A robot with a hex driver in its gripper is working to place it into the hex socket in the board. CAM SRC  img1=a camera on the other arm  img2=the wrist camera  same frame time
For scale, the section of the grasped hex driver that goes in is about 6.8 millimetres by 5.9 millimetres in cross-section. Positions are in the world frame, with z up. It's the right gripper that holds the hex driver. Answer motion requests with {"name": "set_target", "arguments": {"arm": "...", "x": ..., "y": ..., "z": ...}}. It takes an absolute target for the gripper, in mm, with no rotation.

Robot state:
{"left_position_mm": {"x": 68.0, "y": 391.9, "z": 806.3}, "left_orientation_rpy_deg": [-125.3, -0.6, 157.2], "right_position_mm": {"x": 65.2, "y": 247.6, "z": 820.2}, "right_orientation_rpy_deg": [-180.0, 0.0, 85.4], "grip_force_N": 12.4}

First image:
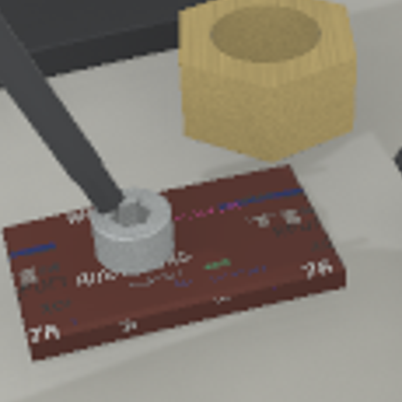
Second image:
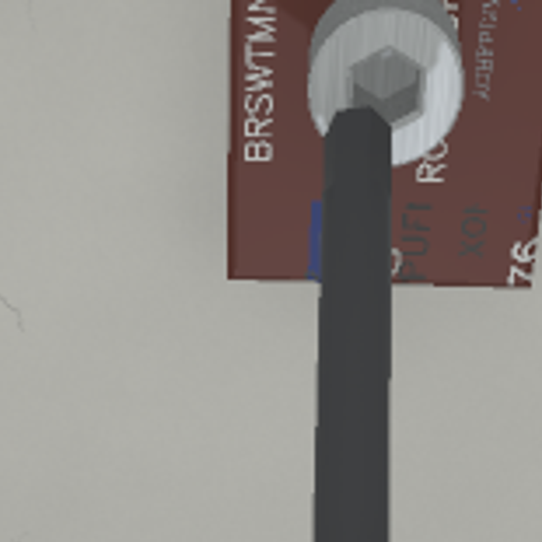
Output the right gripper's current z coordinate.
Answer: 820.2 mm

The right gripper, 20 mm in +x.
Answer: {"name": "set_target", "arguments": {"arm": "right", "x": 85.2, "y": 247.6, "z": 820.2}}
